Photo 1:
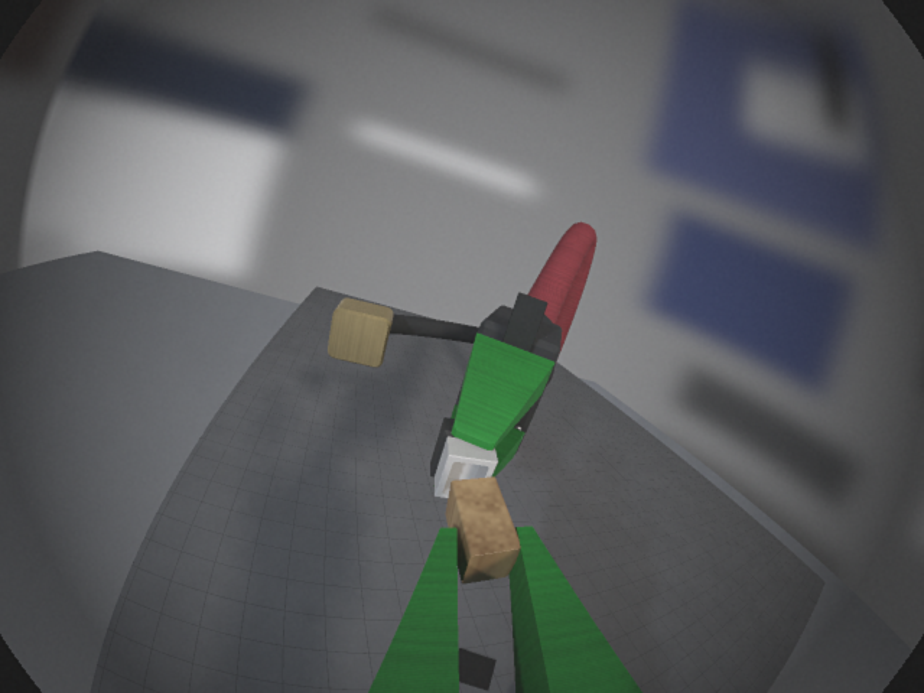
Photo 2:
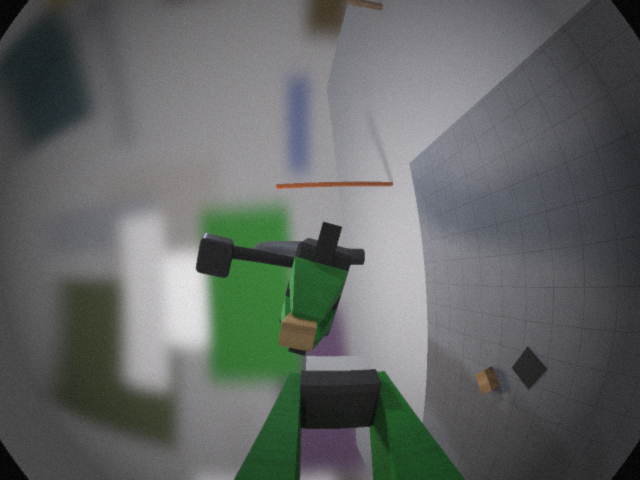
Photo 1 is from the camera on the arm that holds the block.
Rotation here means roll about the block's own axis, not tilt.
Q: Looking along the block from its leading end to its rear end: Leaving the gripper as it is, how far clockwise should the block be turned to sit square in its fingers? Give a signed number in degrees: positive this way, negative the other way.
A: 5.6
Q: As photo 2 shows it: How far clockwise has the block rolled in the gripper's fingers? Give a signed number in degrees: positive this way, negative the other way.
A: -5.6
